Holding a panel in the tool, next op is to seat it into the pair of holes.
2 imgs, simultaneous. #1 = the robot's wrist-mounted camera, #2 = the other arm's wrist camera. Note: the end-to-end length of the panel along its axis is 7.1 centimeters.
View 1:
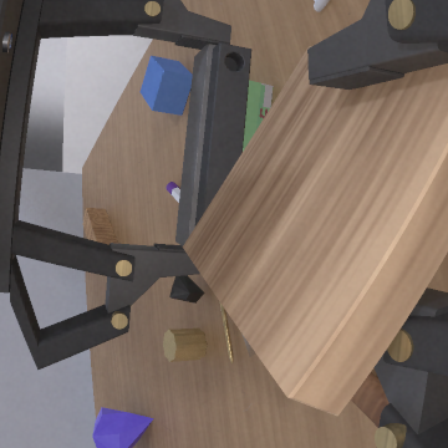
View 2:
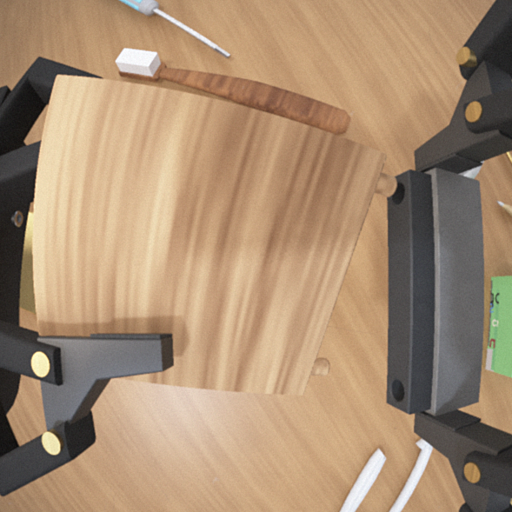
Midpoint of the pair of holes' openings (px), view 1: (226, 145)
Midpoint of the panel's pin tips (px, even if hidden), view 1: (253, 151)
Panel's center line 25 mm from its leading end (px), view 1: (293, 164)
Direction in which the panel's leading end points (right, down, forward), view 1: [-0.23, -0.17, 0.96]
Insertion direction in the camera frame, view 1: [-0.26, -0.02, 0.97]
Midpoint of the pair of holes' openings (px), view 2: (398, 292)
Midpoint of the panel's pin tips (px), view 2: (357, 285)
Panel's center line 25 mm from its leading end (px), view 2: (251, 266)
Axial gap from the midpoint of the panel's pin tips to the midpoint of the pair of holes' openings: 8.6 mm
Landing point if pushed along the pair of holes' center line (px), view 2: (387, 285)
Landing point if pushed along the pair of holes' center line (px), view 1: (242, 153)
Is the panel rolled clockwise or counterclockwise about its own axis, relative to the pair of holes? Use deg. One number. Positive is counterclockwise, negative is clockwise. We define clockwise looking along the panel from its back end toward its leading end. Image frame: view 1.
-25
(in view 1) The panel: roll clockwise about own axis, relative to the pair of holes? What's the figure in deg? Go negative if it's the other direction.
+25
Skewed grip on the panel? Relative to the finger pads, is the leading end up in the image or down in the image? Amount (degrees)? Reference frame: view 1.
8 degrees up
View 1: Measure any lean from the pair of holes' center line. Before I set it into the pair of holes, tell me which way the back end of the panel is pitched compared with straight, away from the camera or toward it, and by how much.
Toward the camera by 3°
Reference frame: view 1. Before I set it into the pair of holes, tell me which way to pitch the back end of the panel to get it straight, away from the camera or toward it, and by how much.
Away from the camera by 3°
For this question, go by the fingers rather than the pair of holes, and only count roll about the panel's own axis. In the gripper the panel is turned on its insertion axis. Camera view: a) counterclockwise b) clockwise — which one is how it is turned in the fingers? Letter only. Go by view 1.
b
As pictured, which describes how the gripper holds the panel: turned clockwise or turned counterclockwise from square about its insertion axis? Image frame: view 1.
It's held turned clockwise from square.
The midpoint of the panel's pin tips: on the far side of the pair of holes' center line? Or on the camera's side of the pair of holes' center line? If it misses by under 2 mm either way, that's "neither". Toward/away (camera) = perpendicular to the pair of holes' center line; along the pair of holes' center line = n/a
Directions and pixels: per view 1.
Far side
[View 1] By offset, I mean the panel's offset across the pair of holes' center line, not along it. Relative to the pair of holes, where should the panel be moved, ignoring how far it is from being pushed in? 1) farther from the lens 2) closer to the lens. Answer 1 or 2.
2
